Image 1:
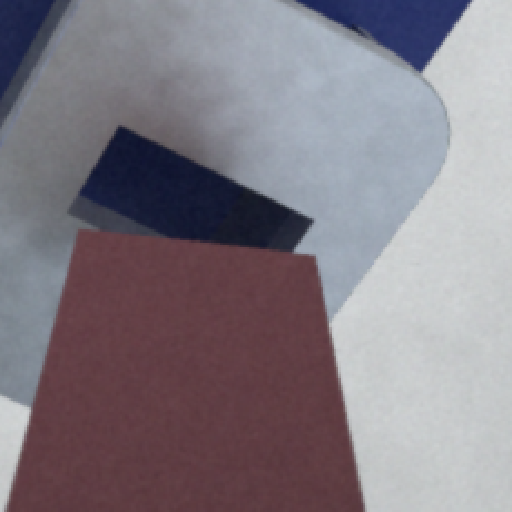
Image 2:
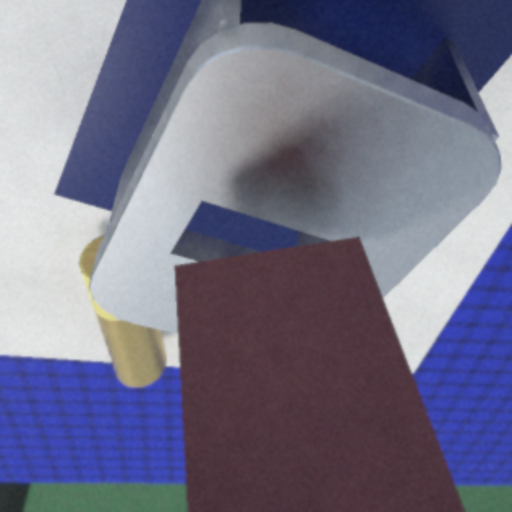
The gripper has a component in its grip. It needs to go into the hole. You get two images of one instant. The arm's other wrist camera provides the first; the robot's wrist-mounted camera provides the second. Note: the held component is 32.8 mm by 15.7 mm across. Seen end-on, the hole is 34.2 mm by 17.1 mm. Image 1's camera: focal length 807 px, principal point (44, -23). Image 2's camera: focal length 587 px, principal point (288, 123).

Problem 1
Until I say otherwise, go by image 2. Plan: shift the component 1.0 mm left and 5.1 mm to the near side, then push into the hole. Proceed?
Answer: No. That move goes the wrong way. Swing the component's back end 9 degrees left and 2 degrees to the far side, pivoting on its leading end. Roll it 27 degrees clockwise, as seen from its back end. Shift the component 1.0 mm left and 5.1 mm to the far side. Then push it straight in.
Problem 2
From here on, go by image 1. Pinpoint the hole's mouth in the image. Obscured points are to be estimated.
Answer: (190, 216)
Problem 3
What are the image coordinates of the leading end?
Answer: (191, 288)
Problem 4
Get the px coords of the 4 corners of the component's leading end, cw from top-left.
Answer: (78, 228), (315, 255), (305, 348), (77, 318)
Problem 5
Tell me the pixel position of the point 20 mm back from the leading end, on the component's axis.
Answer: (187, 397)
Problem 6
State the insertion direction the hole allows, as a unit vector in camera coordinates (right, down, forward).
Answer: [0.03, -0.27, 0.96]
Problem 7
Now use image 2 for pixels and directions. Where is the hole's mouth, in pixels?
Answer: (264, 251)
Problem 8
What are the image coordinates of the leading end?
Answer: (270, 279)
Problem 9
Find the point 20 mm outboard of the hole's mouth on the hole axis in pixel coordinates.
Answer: (265, 342)
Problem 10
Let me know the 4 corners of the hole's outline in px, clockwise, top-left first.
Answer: (201, 200), (359, 249), (318, 294), (169, 253)
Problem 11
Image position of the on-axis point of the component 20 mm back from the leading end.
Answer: (291, 381)
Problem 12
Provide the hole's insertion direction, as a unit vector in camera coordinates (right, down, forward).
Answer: [-0.03, -0.63, 0.77]
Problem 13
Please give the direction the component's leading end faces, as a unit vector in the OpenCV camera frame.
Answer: [-0.19, -0.59, 0.78]
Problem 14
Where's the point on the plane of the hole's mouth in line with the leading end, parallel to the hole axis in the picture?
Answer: (269, 234)
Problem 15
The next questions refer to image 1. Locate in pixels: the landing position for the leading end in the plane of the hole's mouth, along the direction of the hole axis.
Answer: (181, 245)
